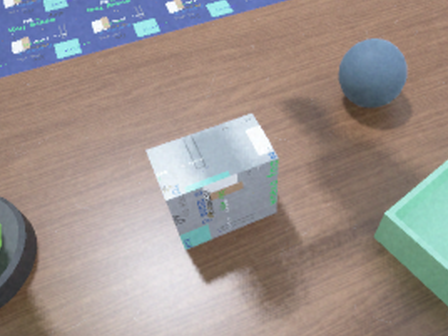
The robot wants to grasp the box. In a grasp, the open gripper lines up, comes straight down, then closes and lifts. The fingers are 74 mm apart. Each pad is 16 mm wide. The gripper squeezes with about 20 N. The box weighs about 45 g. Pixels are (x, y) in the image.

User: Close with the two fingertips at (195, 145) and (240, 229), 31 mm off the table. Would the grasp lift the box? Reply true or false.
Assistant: true
